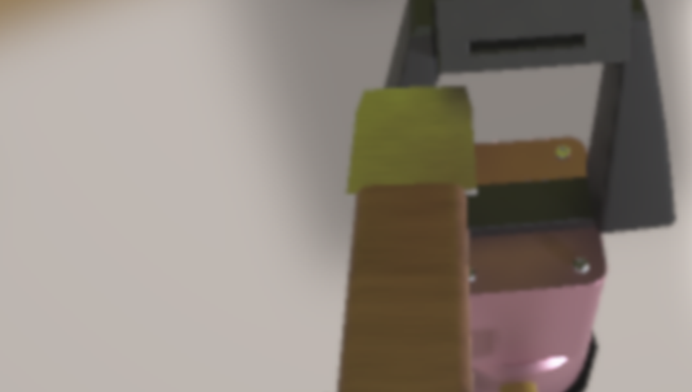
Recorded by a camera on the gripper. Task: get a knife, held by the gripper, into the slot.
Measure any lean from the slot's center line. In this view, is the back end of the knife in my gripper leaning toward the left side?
Yes

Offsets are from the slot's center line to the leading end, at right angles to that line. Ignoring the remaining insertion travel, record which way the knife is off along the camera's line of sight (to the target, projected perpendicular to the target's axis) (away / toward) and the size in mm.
Away, 2.4 mm

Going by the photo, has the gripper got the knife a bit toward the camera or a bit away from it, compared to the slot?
A bit away from the camera, 2.4 mm.

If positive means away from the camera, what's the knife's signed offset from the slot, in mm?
+2.4 mm

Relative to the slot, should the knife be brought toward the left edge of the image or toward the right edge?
It should be brought toward the right edge.

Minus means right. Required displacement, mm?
-25.4 mm

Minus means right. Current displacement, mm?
25.4 mm

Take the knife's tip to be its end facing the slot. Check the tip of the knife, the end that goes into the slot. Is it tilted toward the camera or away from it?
Toward the camera

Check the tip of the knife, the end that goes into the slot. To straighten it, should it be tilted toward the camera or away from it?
Away from it
